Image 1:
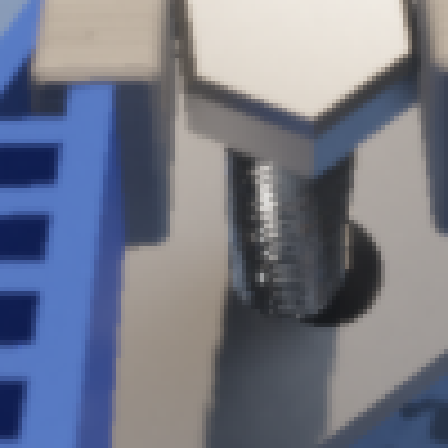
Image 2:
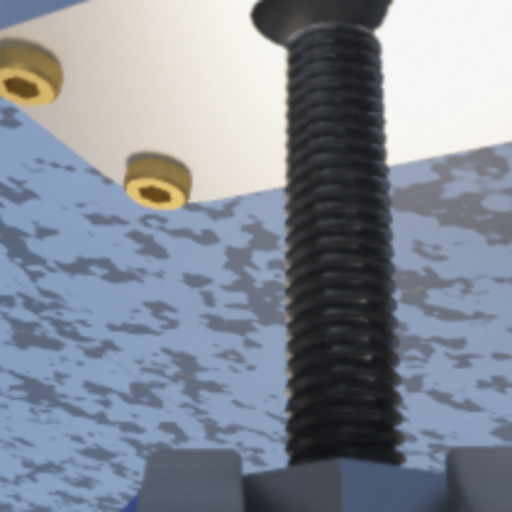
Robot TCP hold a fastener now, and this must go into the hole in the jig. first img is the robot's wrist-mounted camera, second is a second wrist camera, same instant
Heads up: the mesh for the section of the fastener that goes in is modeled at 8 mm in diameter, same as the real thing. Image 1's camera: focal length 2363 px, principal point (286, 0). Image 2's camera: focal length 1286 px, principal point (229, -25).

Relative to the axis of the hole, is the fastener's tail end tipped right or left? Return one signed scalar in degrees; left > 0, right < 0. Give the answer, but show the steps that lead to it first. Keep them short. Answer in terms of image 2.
Tip at (333, 46)
30 mm back along its center line: (344, 439)
If it were straight, that would be at (269, 421)
The difference has a component of 77.8 px right
At about 15.6 px/mm, that's 77.8 / 15.6 = 5.0 mm
Its tail end leans asin(5.0 / 30) = 10° that way, so its tip points left
Answer: -10
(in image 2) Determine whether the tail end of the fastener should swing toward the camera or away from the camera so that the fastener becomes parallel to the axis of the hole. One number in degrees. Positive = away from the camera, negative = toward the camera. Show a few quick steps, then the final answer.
If it were straight, the fastener would be seen about 54° from end-on
It's seen about 58° from end-on
Its tail end leans 58 - 54 = 4° away from the camera, so its tip points toward the camera
Answer: -4
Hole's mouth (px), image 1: (324, 268)
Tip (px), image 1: (287, 265)
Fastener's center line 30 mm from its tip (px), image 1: (293, 80)
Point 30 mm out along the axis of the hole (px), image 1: (425, 121)
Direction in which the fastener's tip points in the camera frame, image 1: [-0.01, 0.44, 0.90]
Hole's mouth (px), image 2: (299, 22)
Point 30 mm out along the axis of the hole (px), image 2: (230, 383)
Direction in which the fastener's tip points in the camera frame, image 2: [0.02, -0.82, 0.57]
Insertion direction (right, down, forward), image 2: [0.19, -0.77, 0.61]
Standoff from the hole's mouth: 2.2 mm
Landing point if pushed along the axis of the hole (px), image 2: (337, 24)
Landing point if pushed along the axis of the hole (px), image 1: (281, 274)
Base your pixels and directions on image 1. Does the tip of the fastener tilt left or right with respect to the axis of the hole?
Right
